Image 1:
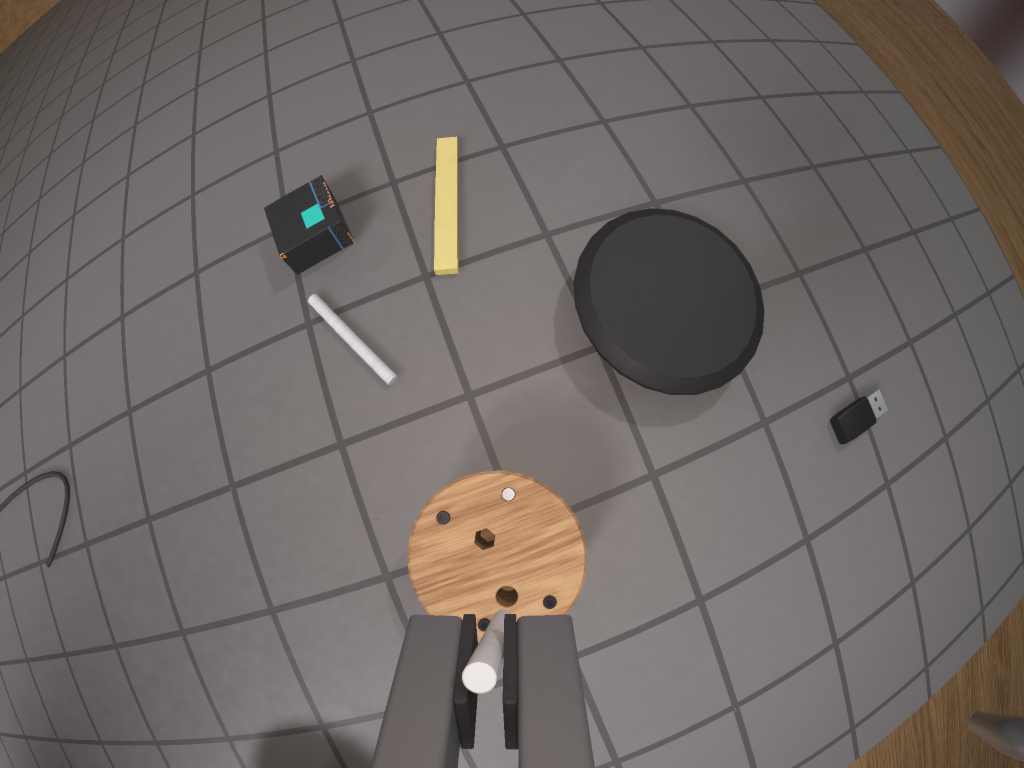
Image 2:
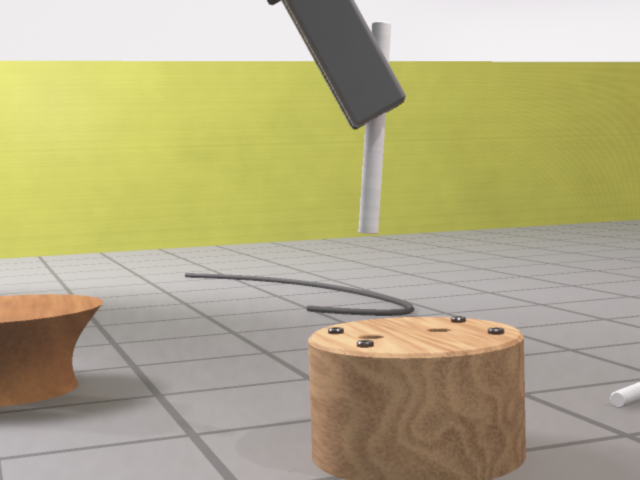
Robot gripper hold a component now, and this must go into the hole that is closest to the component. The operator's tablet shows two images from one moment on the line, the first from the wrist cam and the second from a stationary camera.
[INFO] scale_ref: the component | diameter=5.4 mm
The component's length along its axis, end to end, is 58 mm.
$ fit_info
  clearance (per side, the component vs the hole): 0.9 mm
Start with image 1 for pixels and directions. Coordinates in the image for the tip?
(503, 618)

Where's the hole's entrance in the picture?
(506, 596)

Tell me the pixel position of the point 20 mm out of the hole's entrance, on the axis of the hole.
(505, 610)

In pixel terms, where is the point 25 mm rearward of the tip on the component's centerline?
(496, 636)

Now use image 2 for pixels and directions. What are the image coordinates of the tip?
(368, 233)

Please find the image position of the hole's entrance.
(371, 336)

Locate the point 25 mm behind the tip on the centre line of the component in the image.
(374, 143)

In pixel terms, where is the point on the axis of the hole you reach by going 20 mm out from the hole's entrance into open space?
(369, 265)

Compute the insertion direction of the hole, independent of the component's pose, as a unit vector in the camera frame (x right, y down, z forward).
[0.03, 1.00, 0.08]

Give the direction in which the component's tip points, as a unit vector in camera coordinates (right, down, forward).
[-0.06, 1.00, 0.04]

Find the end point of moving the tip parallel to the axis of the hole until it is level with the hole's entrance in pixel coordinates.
(371, 336)

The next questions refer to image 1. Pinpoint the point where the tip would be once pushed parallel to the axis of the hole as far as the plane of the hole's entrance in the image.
(505, 596)

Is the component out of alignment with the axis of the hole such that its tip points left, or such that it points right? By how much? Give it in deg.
Right, 2 deg

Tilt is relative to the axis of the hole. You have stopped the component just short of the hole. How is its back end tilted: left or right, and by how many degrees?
Left, 2°

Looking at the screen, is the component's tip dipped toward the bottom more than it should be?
Yes

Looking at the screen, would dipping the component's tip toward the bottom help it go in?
No

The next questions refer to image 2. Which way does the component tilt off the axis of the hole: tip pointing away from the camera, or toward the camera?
Toward

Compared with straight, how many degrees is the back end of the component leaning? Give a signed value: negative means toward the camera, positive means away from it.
+2°
